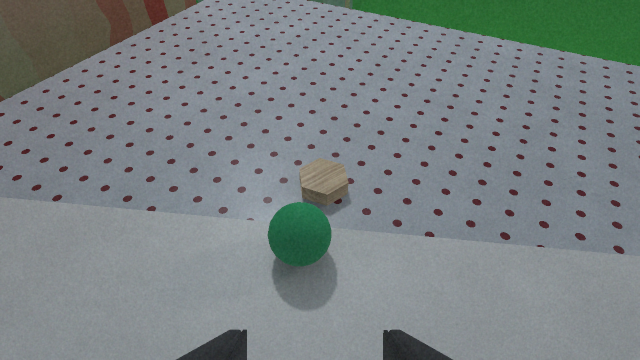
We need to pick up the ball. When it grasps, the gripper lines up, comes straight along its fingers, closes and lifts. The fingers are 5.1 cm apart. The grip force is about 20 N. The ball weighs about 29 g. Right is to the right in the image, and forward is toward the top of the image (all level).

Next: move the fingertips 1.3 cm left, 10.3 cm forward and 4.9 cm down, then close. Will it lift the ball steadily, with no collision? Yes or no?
No

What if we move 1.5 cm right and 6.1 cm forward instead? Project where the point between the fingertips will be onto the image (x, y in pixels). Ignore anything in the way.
(347, 218)

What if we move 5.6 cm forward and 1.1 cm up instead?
(316, 212)

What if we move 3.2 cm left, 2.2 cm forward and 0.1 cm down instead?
(239, 293)

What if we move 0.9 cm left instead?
(292, 344)

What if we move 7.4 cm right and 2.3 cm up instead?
(535, 319)

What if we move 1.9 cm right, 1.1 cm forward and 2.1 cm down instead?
(358, 338)
